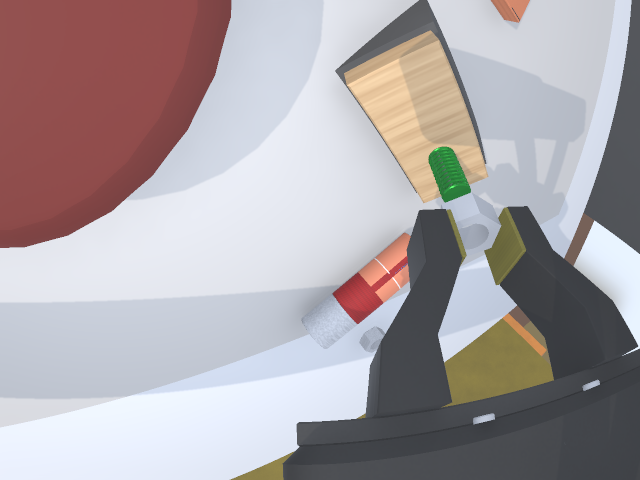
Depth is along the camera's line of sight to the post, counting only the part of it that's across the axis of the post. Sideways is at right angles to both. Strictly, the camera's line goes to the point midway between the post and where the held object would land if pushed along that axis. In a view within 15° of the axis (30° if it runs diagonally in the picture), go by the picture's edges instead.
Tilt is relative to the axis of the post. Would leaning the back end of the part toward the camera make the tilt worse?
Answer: Yes
